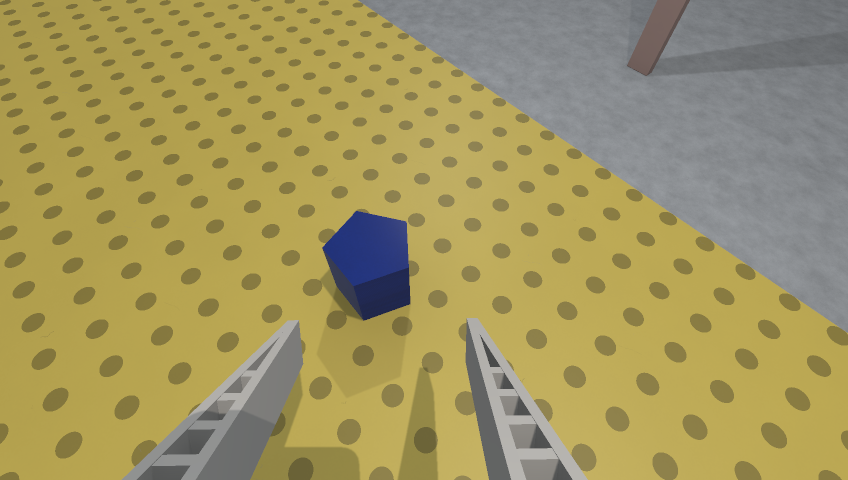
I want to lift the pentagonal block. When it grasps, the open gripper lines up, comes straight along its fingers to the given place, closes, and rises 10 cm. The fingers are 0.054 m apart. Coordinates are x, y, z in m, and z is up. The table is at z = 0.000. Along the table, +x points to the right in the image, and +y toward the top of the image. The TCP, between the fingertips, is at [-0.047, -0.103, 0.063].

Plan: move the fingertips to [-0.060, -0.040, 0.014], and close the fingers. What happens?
It's held firmly, and lifts cleanly.

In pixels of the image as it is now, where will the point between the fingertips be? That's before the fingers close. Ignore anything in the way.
[372, 255]

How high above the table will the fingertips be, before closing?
0.014 m
